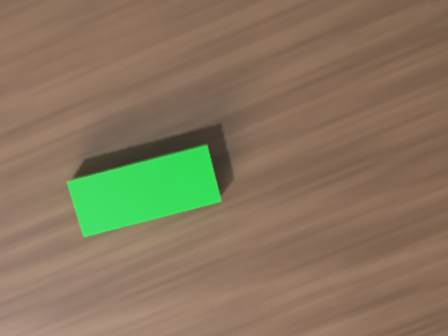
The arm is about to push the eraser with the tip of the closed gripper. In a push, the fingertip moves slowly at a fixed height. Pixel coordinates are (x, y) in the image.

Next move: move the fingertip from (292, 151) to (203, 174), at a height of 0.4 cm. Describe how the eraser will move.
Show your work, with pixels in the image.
In the image, it goes mostly left.
The center of mass is at (145, 189).
The push's line passes through the center of mass.
Pushing left, through the center of mass, slides it with almost no turn.
Answer: It slides along with almost no turn.
